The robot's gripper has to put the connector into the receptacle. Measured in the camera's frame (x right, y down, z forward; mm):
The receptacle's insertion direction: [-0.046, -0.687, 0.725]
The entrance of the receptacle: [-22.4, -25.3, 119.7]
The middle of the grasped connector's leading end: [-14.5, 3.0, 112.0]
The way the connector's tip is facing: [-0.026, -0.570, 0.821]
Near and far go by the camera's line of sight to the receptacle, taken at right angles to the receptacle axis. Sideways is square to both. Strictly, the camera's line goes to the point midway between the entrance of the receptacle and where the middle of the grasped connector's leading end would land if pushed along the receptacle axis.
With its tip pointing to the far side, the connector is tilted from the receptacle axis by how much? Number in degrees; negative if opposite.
8

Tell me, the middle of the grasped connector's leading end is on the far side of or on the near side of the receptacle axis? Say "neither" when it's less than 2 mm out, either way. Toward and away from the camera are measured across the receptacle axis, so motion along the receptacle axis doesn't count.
Far side

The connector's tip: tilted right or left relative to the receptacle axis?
Right

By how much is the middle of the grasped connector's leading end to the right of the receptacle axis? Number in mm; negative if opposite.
9.5
